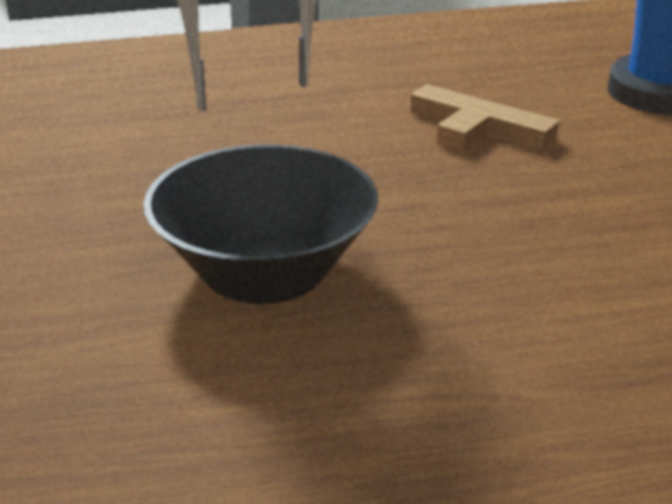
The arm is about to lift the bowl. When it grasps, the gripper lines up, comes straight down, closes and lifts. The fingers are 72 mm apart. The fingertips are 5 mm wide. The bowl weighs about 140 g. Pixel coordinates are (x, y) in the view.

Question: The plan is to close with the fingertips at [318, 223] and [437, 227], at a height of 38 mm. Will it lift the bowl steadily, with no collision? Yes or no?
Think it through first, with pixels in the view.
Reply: Way in: clear.
The fingers overlap it by 15 mm from their tips.
Width at the pads: 12 mm
Once gripped, the pads press on it about 20° from head-on.
Weight: about 140 g
Center of mass: [262, 238], 65 mm horizontally from the middle of where it's gripped
That's more twist than the pads can resist.
Answer: No
